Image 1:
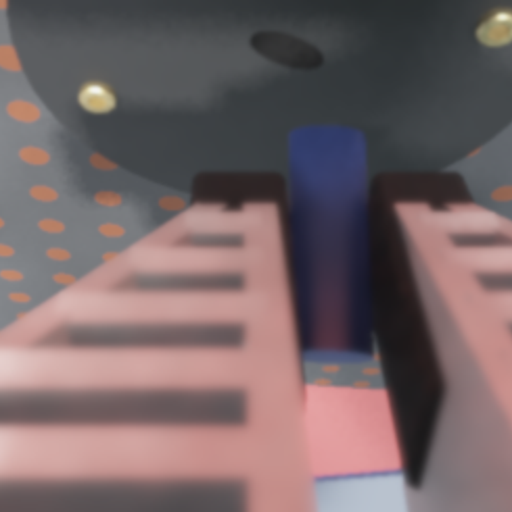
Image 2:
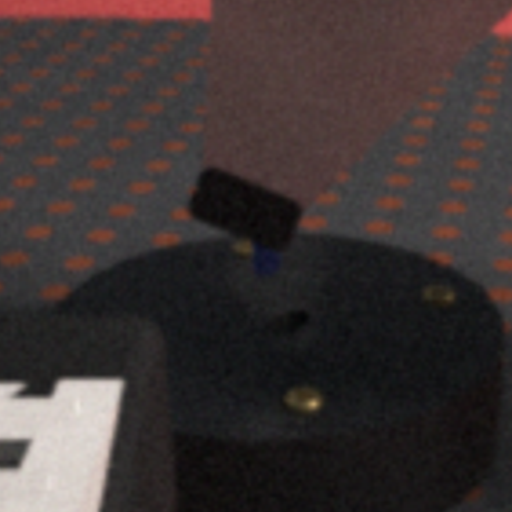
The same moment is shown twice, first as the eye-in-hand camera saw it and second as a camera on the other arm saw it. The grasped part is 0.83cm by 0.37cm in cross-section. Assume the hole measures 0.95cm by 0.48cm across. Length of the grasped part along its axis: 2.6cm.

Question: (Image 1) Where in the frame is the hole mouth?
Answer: (287,50)

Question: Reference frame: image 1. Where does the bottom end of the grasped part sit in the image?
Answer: (327,135)

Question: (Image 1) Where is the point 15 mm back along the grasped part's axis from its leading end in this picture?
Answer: (329,256)

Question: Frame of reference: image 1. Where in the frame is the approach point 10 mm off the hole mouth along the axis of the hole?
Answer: (287,119)

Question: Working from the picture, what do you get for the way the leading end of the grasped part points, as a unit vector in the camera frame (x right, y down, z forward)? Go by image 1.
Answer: [0.04, -0.90, 0.44]

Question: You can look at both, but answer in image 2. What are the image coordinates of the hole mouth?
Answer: (285,323)

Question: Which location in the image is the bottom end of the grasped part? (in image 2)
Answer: (267,264)

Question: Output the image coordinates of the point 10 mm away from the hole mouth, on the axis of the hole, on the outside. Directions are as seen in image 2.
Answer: (284,255)

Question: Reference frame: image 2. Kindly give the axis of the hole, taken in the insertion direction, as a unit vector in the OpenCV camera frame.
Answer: [0.00, 0.85, 0.53]

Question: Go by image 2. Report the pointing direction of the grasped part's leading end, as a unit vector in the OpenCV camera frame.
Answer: [0.04, 0.85, 0.52]

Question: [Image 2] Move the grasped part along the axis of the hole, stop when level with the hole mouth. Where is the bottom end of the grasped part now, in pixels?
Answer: (268,337)

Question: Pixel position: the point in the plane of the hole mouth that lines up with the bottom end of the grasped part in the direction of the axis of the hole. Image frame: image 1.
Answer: (324,62)

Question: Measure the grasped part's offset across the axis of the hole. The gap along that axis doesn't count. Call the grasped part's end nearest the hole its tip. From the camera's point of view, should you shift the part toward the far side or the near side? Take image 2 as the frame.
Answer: The far side

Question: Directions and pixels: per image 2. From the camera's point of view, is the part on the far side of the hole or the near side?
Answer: The near side

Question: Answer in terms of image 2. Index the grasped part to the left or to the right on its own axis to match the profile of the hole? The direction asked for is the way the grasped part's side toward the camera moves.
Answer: left

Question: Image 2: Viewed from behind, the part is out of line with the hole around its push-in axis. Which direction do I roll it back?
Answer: Clockwise

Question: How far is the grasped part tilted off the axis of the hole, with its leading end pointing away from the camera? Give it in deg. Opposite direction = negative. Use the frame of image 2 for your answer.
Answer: -0.9

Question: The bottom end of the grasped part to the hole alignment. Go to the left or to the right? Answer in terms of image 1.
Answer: left
